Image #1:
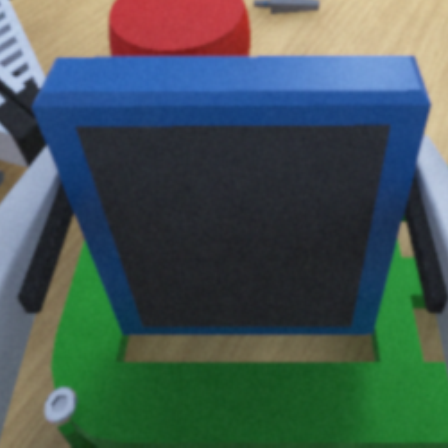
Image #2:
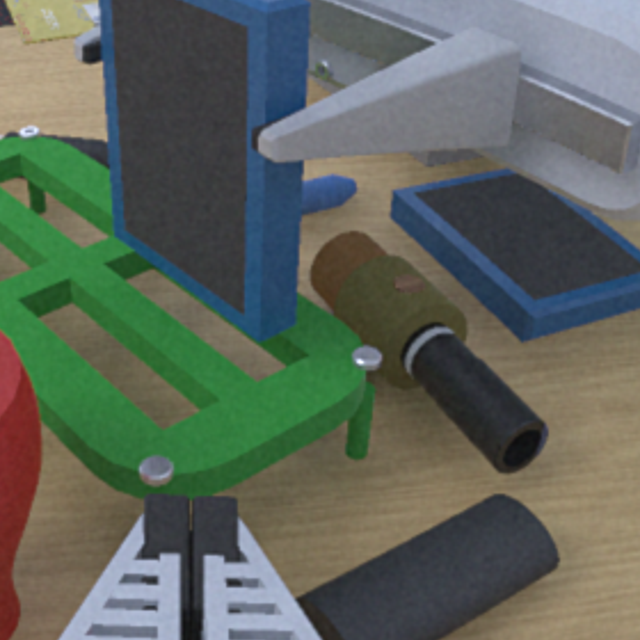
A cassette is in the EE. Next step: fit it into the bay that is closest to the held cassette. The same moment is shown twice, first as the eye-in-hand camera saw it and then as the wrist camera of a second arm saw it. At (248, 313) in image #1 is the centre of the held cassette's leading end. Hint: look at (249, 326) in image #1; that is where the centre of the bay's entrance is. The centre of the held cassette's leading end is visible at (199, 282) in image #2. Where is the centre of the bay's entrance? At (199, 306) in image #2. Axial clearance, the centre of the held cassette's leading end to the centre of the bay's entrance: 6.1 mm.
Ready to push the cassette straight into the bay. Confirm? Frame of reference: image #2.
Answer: Yes. It's lined up and straight, so push it straight in.
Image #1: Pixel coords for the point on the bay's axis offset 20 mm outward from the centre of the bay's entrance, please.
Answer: (246, 280)
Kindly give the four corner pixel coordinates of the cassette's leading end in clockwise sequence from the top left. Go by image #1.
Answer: (138, 297), (360, 296), (364, 330), (131, 331)
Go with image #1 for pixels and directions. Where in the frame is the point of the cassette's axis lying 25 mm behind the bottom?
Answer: (244, 250)
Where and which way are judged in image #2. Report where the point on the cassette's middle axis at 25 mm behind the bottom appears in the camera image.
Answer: (197, 177)
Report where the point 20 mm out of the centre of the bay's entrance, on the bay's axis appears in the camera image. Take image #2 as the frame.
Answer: (197, 225)
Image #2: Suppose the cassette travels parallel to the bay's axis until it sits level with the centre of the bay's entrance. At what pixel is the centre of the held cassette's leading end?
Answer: (199, 306)
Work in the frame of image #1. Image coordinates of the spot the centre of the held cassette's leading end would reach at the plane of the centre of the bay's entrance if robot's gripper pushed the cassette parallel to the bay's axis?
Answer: (249, 326)
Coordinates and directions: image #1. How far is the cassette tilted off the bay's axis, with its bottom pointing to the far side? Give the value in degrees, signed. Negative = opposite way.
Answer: 0
